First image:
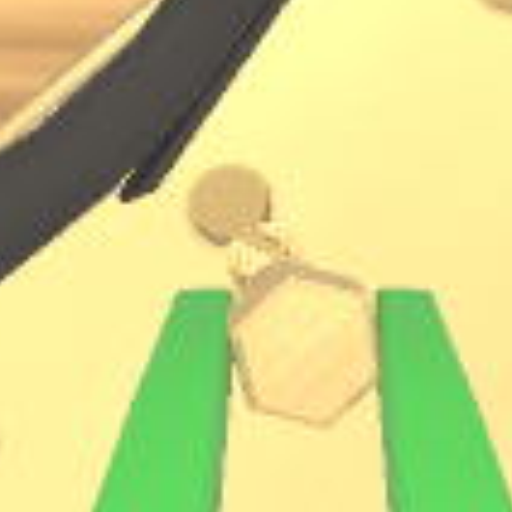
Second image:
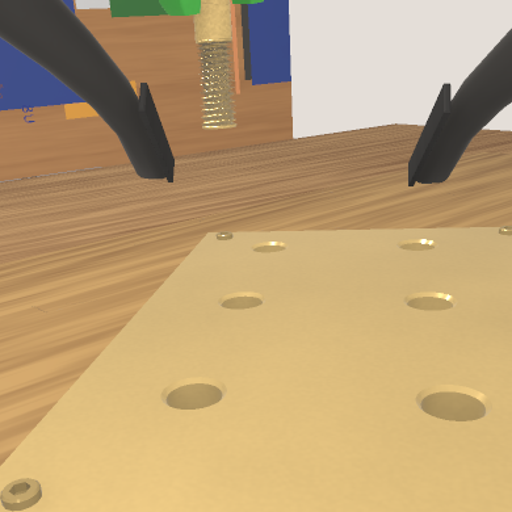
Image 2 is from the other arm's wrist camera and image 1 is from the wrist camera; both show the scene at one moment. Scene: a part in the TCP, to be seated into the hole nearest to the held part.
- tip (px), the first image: (263, 257)
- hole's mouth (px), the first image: (232, 210)
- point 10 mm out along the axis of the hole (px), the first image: (240, 235)
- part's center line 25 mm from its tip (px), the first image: (305, 346)
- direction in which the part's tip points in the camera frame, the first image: [-0.13, -0.17, 0.98]
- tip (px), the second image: (219, 127)
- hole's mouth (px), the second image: (241, 300)
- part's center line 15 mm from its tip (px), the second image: (212, 27)
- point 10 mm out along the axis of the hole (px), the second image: (237, 246)
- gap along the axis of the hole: 29.9 mm
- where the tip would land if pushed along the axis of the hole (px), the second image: (232, 296)
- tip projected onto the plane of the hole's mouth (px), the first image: (234, 179)

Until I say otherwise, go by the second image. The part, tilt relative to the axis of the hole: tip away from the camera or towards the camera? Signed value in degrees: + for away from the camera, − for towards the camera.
-1

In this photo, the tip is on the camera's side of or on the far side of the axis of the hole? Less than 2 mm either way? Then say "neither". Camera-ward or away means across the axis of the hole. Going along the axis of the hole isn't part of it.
far side

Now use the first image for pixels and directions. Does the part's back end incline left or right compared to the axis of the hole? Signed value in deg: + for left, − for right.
-1
